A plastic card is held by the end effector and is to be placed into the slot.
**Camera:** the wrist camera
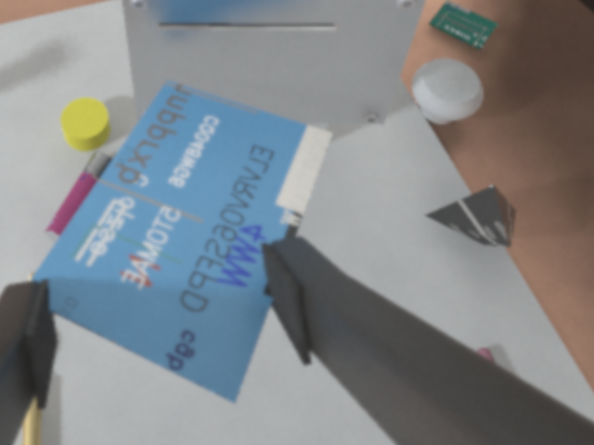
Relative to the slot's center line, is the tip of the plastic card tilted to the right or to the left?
Right

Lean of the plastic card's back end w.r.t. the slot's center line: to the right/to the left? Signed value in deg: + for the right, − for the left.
-21

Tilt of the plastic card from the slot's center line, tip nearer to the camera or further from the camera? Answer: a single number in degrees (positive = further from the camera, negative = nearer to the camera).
16

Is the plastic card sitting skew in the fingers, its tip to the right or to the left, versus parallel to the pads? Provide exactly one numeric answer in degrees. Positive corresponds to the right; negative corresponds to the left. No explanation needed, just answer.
33

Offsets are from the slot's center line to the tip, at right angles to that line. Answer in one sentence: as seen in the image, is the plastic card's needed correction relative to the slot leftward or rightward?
Its needed correction is rightward.

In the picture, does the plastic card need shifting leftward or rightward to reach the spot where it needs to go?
It needs shifting rightward.

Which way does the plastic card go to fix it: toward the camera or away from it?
Toward the camera, 16.4 mm.
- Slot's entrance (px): (245, 26)
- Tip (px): (246, 105)
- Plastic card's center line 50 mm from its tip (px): (183, 225)
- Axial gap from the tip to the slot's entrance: 18.7 mm
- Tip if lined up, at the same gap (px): (248, 75)
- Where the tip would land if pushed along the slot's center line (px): (243, 58)
